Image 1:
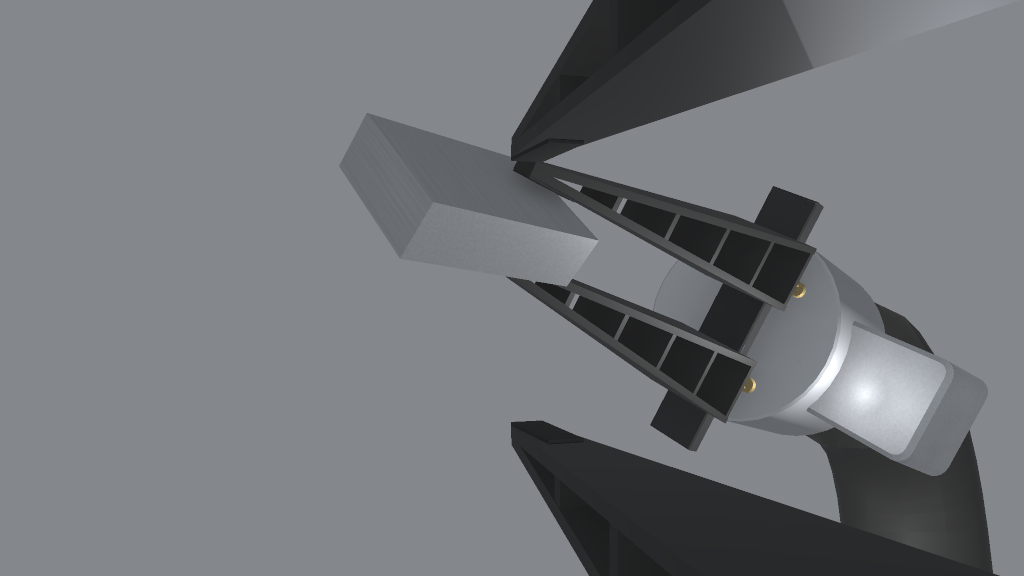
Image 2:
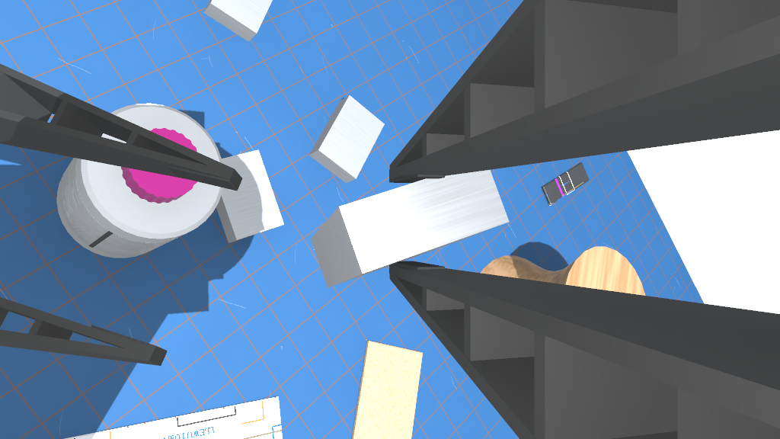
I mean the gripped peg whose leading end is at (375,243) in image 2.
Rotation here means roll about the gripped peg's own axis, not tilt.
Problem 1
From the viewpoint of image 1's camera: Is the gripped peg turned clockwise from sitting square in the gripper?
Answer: yes
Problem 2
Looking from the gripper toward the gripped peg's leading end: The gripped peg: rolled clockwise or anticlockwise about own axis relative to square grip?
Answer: anticlockwise
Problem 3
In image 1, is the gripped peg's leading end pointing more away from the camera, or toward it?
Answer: toward
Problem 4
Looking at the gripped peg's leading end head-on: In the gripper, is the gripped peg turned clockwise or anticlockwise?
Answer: clockwise
